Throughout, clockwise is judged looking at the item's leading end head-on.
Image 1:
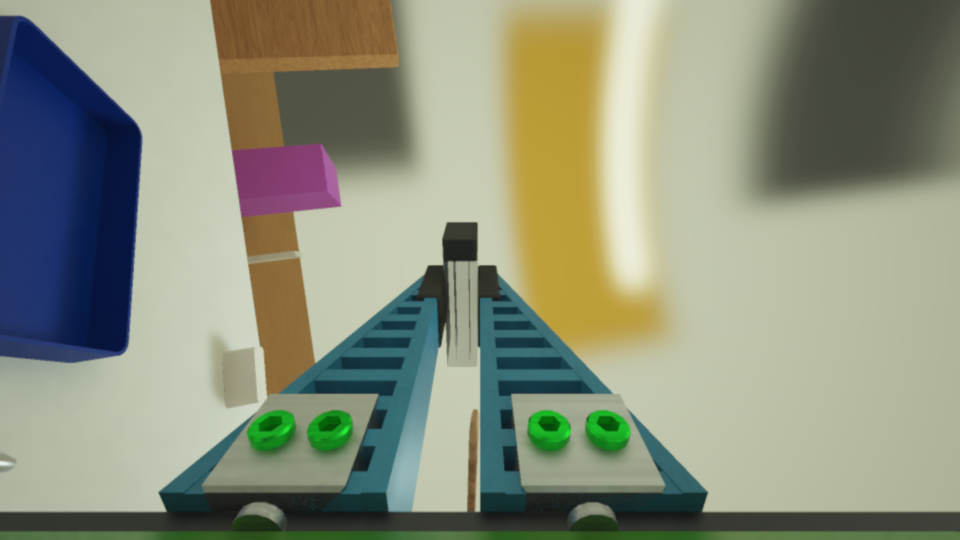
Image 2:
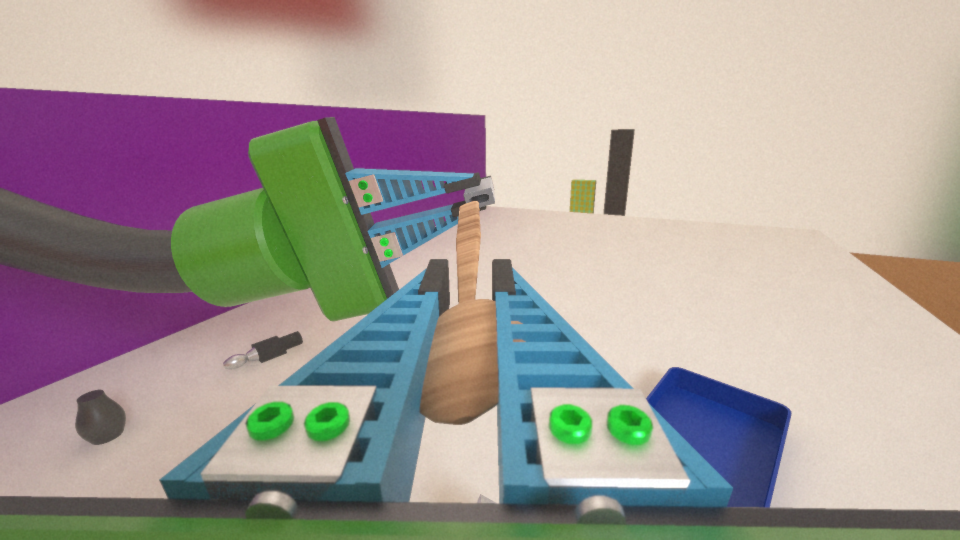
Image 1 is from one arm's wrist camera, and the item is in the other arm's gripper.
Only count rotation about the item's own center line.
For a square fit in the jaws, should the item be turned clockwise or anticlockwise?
Anticlockwise
